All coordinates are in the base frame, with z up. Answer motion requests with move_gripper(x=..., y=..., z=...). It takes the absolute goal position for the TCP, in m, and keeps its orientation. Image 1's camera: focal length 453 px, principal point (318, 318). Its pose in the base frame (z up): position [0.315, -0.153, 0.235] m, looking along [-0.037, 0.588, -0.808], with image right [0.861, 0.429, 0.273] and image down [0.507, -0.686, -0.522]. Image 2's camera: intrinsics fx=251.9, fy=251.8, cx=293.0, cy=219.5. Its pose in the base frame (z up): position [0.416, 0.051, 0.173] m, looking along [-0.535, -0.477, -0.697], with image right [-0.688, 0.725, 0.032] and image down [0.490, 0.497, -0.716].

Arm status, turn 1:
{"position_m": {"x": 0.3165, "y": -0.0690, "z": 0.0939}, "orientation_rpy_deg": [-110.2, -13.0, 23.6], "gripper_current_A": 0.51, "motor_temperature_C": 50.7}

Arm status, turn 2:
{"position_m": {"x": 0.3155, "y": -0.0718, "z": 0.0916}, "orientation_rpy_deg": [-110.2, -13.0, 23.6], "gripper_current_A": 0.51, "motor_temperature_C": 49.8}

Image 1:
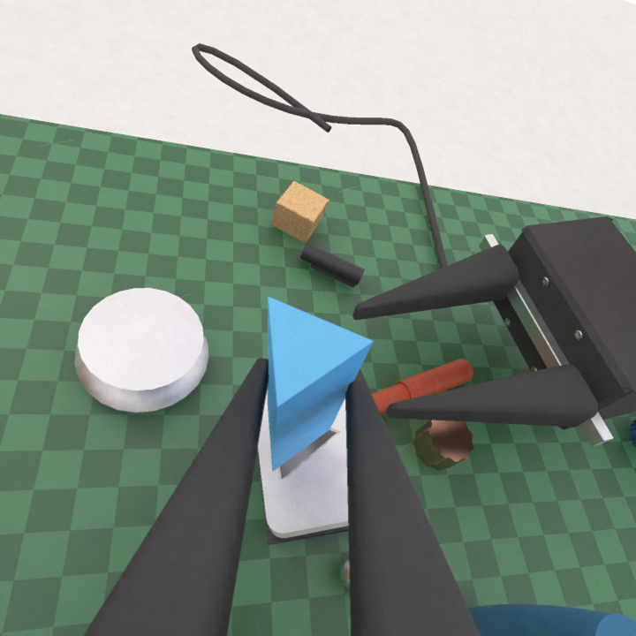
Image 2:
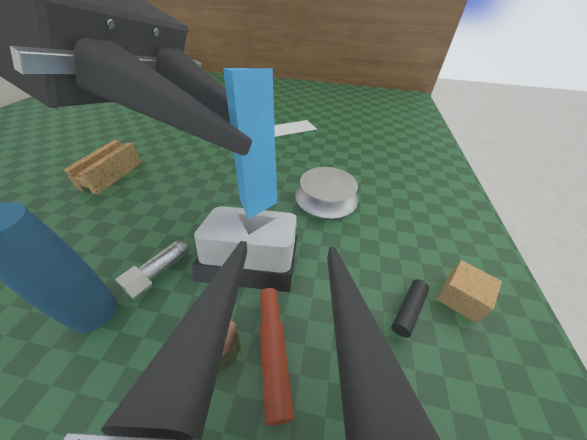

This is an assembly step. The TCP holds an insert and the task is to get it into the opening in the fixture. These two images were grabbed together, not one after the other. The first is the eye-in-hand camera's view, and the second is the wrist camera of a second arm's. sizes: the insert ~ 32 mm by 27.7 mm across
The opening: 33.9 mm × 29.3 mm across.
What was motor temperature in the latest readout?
49.8 C
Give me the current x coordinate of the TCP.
0.3155 m
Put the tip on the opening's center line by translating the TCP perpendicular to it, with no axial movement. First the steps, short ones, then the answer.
Now at {"x": 0.3155, "y": -0.0718, "z": 0.0916}
Move by {"x": 0.0025, "y": 0.0018, "z": 0.0007}
x: 0.3155 + 0.0025 = 0.3180
y: -0.0718 + 0.0018 = -0.0700
z: 0.0916 + 0.0007 = 0.0923
Answer: move_gripper(x=0.3180, y=-0.0700, z=0.0923)
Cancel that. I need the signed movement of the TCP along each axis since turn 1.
{"x": -0.0010, "y": -0.0028, "z": -0.0023}
